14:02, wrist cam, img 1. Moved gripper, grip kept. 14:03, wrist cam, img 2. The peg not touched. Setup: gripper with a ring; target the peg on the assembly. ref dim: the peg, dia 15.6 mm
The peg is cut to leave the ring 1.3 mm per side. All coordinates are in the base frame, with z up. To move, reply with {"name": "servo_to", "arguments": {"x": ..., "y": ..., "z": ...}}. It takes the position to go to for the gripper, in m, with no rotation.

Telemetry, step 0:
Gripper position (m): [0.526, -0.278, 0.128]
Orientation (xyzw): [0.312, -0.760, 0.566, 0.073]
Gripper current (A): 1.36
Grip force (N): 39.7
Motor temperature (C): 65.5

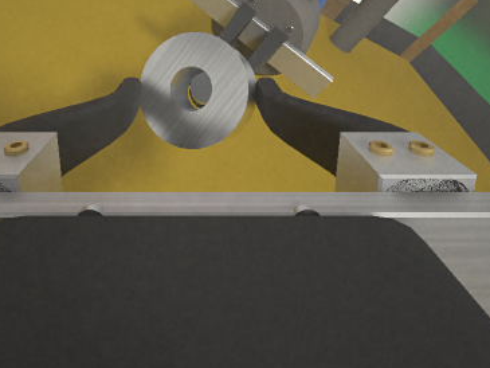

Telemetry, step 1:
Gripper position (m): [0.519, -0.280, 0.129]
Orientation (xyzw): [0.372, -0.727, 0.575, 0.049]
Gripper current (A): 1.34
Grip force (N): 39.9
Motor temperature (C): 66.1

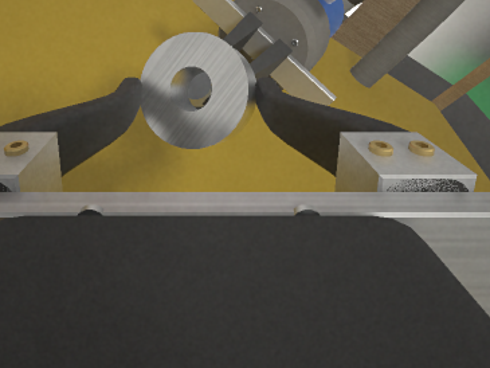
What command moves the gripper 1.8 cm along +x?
{"name": "servo_to", "arguments": {"x": 0.537, "y": -0.280, "z": 0.129}}
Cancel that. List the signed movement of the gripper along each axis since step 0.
[-0.007, -0.002, 0.001]
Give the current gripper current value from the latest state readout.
1.34 A
